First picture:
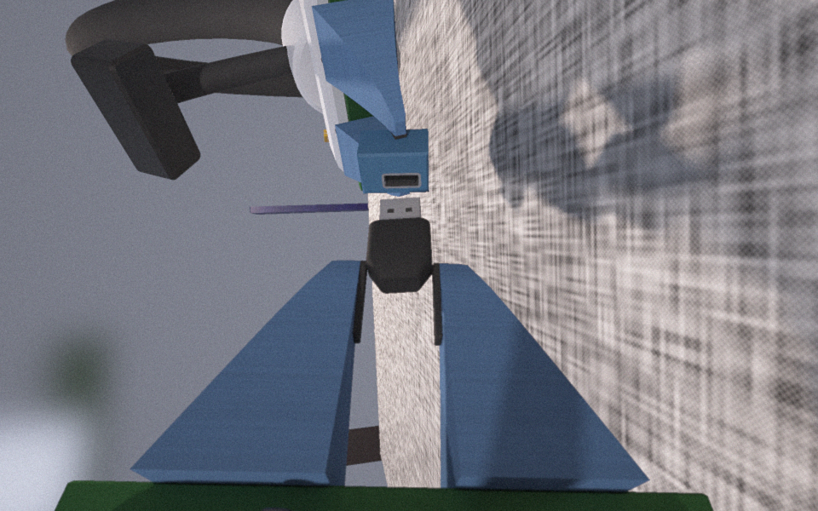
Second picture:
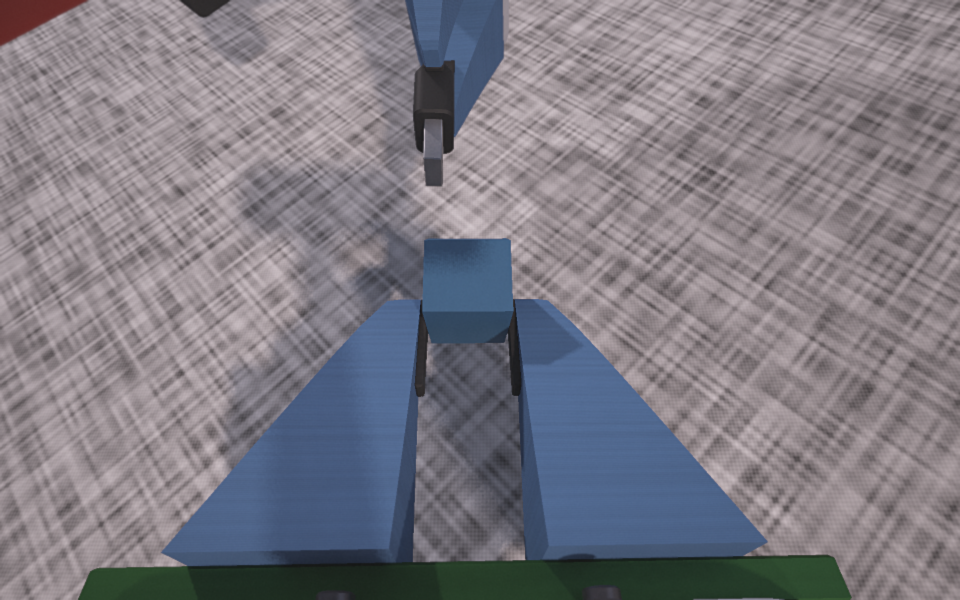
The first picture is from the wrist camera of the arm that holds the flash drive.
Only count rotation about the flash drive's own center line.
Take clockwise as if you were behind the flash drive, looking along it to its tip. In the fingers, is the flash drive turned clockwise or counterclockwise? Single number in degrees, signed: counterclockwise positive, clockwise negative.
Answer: 7
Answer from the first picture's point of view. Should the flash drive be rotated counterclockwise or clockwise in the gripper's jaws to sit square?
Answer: Clockwise
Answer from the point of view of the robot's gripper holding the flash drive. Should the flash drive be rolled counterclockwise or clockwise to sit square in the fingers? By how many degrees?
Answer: Clockwise, 7°
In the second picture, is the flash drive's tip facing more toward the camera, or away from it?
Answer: Toward
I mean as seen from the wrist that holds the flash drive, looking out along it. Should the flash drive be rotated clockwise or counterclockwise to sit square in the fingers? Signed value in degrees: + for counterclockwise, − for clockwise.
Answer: -7
